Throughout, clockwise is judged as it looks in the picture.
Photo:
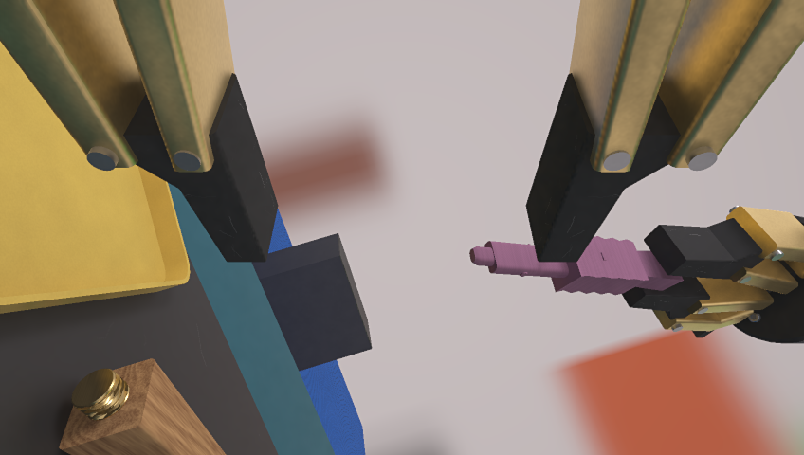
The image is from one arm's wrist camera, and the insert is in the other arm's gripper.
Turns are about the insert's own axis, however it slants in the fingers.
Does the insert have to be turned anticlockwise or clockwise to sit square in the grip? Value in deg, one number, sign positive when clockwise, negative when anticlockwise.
-12

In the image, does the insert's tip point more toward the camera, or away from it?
toward
